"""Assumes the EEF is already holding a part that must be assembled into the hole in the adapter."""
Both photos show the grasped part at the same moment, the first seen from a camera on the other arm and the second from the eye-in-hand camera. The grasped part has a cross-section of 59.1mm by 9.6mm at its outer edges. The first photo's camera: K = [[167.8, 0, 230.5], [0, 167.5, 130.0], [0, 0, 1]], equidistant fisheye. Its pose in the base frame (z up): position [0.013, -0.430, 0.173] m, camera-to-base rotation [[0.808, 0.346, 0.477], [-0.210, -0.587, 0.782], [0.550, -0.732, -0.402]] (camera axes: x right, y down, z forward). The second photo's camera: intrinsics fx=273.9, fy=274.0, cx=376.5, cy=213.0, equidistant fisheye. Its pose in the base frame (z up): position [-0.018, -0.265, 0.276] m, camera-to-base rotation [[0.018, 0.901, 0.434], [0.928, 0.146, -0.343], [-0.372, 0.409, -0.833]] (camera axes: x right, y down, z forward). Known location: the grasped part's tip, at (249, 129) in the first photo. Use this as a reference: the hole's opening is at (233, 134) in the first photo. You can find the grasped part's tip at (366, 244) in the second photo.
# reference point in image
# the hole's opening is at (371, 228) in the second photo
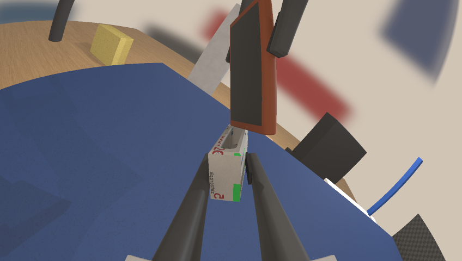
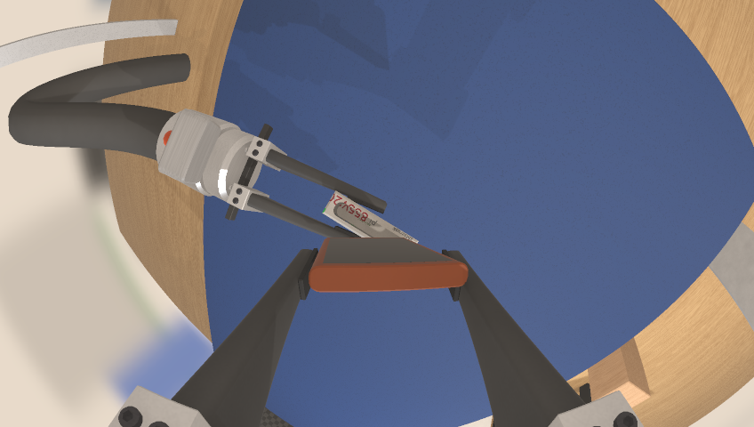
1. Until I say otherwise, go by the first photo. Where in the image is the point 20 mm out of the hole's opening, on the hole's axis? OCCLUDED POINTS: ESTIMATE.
(234, 107)
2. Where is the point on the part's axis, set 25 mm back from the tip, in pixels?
(249, 95)
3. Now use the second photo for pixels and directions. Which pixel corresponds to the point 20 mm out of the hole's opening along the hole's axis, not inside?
(371, 229)
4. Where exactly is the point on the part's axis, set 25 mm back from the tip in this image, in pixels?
(370, 249)
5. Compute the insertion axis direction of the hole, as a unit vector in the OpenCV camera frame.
[-0.02, 0.02, 1.00]
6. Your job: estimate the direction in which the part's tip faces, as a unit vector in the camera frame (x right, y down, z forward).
[-0.14, -0.02, 0.99]
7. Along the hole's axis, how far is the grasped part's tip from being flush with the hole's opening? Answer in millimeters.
3.7 mm
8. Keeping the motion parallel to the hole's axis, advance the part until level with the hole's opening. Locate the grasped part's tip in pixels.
(366, 243)
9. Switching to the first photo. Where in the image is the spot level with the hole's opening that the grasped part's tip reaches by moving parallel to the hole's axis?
(249, 133)
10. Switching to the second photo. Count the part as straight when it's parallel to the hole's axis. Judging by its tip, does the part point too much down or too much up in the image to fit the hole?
up
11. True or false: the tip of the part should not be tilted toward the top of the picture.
True
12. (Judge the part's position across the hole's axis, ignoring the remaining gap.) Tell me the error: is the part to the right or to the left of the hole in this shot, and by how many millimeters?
To the left, 3.6 millimeters
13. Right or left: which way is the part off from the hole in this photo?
It's off to the left.
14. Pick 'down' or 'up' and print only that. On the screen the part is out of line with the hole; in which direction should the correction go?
up
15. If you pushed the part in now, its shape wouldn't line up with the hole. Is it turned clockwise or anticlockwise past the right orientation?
It's turned anticlockwise past it.
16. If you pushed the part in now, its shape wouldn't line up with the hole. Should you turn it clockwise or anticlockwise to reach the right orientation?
Turn it clockwise.
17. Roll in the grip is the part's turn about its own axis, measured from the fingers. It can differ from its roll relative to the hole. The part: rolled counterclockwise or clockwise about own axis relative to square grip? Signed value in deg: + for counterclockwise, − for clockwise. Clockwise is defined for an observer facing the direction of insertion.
0
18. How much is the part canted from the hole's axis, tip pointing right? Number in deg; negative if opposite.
-7
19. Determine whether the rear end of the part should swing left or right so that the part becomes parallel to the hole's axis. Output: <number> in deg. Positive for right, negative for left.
-7
